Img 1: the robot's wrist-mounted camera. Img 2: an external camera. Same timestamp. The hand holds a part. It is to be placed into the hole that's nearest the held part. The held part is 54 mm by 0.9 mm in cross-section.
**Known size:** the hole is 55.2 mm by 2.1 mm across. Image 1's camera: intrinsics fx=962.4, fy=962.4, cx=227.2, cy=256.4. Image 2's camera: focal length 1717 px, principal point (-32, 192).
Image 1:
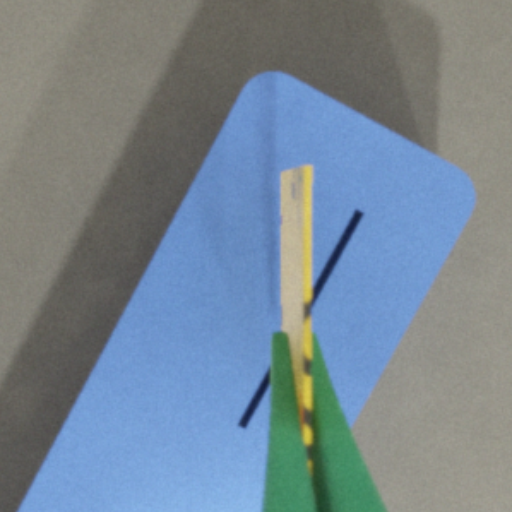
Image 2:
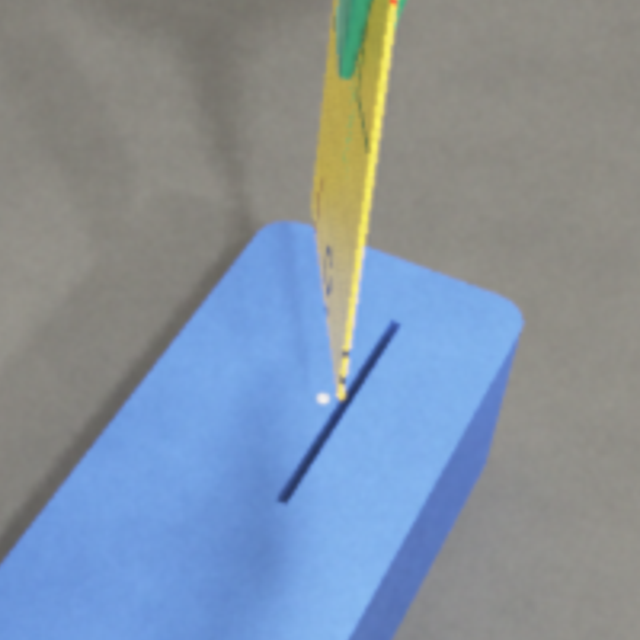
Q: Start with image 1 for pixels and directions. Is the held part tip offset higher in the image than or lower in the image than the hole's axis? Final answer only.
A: Higher
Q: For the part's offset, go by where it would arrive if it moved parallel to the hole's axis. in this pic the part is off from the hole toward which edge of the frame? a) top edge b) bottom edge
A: a
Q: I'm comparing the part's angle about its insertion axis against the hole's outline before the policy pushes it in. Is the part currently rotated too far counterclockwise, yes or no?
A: Yes.
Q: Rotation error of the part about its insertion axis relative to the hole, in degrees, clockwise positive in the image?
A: -28.4
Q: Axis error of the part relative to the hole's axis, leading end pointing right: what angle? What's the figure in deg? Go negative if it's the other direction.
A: 1.5
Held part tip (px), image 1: (282, 308)
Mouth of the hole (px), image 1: (300, 320)
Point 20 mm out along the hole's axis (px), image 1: (307, 336)
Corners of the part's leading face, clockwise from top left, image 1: (280, 179), (285, 179), (284, 435), (280, 435)
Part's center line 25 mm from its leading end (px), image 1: (287, 328)
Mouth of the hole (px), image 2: (342, 407)
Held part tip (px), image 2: (325, 297)
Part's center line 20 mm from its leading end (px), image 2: (336, 213)
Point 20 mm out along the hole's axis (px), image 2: (355, 330)
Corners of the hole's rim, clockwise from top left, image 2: (391, 320), (401, 324), (287, 504), (276, 499)
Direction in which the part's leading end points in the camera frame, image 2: [0.04, 0.79, 0.62]
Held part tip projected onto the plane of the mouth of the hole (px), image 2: (311, 383)
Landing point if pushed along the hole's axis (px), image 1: (276, 293)
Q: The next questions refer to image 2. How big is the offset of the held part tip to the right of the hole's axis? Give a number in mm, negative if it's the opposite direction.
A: -6.3
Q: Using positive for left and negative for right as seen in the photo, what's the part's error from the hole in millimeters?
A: +6.3 mm
